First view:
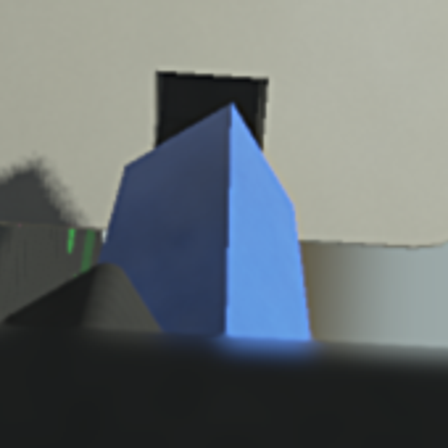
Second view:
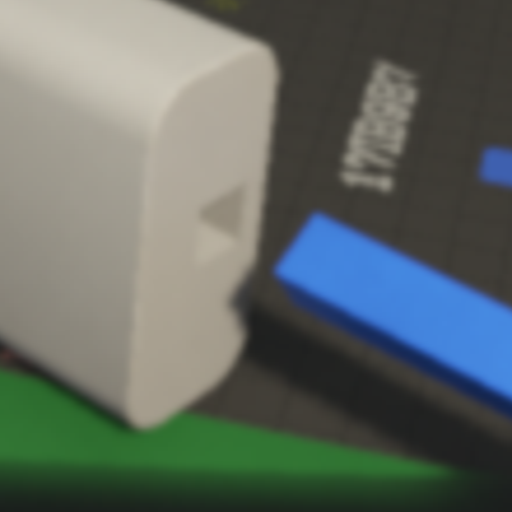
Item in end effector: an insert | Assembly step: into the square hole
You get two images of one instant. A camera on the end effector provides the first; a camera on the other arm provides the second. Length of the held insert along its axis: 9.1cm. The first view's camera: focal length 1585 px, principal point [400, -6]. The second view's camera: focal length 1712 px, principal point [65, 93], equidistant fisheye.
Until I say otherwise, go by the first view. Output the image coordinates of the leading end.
[210, 185]

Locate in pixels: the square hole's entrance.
[207, 129]

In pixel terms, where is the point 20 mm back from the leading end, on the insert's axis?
[206, 243]

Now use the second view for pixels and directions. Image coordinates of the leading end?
[304, 259]

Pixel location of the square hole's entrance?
[220, 225]

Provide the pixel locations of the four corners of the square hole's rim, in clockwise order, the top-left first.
[200, 209], [245, 182], [239, 241], [194, 269]

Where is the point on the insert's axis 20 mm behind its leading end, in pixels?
[395, 306]

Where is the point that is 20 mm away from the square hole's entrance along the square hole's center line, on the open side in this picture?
[306, 270]

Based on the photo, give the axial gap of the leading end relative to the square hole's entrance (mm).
18.1

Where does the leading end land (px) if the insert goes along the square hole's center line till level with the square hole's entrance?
[226, 218]

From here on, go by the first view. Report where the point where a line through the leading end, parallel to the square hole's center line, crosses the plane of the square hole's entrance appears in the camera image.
[212, 144]

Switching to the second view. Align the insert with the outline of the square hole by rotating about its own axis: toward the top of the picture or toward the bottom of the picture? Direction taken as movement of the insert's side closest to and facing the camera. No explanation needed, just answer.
up

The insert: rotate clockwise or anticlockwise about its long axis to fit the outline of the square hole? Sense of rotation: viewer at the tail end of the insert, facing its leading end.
clockwise

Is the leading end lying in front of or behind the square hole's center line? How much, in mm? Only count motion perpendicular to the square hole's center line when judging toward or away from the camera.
0.9 mm behind

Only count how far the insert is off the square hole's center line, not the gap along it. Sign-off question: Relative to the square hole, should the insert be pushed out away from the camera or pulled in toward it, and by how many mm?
In toward the camera, 0.9 mm

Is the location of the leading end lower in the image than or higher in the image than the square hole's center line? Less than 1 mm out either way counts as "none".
higher

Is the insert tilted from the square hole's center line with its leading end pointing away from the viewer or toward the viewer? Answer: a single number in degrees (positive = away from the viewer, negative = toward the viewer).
0

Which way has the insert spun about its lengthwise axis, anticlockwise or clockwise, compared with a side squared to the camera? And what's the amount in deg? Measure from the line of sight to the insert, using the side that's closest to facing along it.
Can't tell exactly from this view: probably between 42° clockwise and 11° clockwise. A closer look or another angle would help.

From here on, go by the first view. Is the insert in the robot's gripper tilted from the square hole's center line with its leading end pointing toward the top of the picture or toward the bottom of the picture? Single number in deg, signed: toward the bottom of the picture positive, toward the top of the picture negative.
0

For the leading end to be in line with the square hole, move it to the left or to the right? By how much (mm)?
0.5 mm left

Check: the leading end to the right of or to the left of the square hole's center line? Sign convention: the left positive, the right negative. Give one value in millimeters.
-0.5
